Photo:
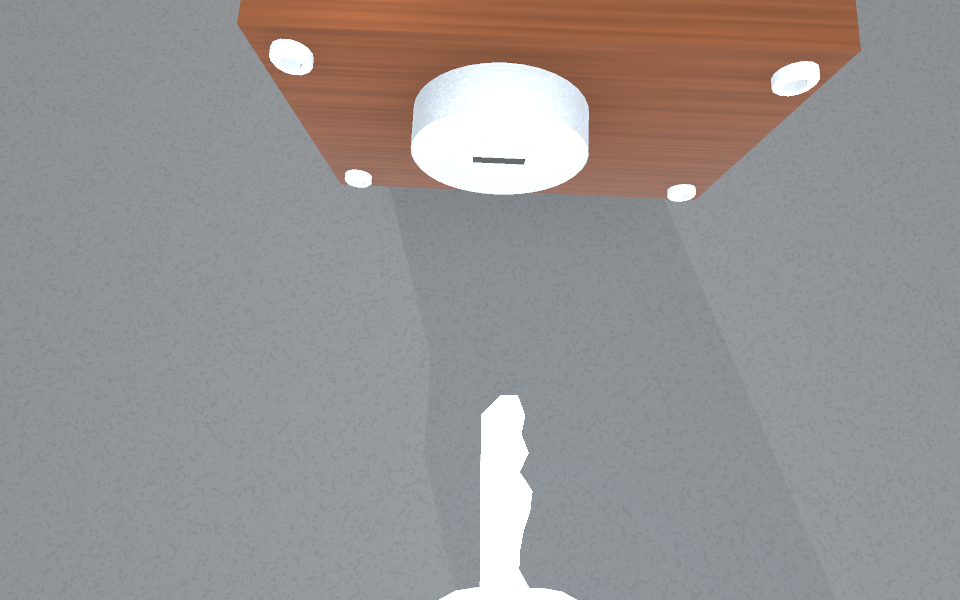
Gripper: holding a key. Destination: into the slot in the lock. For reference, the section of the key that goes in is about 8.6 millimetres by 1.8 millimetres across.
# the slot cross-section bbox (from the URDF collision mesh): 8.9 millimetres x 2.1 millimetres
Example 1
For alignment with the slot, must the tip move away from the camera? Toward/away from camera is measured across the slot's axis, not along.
yes

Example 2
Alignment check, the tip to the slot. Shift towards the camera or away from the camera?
away

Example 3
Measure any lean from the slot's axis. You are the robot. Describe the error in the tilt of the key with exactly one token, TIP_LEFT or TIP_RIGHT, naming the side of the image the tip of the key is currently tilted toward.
TIP_LEFT

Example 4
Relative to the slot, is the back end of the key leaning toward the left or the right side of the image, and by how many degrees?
Toward the right side, 2 degrees

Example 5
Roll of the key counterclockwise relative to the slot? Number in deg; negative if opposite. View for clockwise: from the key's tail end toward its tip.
0

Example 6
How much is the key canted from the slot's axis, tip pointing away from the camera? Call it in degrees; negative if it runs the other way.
0

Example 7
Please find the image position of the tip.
(508, 395)

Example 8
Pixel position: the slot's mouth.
(498, 160)

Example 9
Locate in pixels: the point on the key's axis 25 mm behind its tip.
(509, 570)

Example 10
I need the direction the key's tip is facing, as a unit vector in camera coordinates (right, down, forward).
[0.01, -0.98, 0.19]

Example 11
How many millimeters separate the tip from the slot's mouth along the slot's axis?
39.7 mm

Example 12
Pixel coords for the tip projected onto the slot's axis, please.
(489, 394)

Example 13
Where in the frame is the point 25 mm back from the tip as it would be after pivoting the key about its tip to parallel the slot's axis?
(503, 569)

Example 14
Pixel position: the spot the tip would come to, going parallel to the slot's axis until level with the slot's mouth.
(516, 157)
